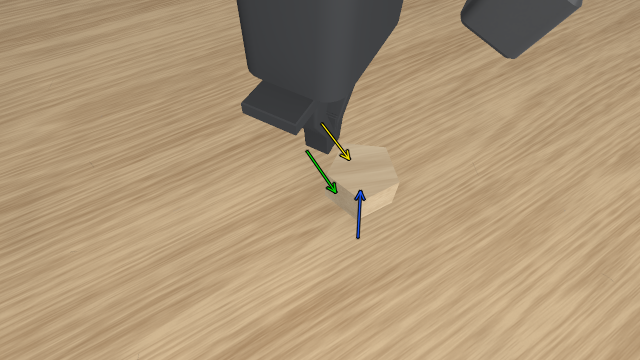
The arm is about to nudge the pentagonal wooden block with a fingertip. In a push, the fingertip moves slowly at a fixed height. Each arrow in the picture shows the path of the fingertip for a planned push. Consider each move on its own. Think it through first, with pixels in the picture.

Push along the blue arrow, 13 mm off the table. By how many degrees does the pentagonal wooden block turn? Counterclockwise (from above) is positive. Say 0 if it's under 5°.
Center of mass: (361, 179)
Path: (357, 237) to (360, 191)
The line of the push goes through the center of mass.
That leaves almost no lever to turn it.
Answer: 0

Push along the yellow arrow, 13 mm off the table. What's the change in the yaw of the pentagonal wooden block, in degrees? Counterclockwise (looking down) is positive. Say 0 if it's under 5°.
Center of mass: (361, 179)
Path: (322, 123) to (348, 159)
The line of the push goes through the center of mass.
That leaves almost no lever to turn it.
Answer: 0
